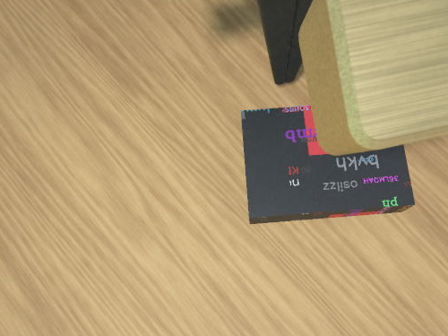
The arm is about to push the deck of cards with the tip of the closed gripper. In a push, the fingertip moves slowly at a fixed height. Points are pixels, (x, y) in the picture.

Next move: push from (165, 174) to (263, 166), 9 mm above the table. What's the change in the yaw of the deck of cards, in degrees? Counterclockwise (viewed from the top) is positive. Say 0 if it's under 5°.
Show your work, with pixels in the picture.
In the picture, it goes mostly right.
The center of mass is at (321, 161).
The push's line passes through the center of mass.
Pushing right, through the center of mass, slides it with almost no turn.
Answer: 0
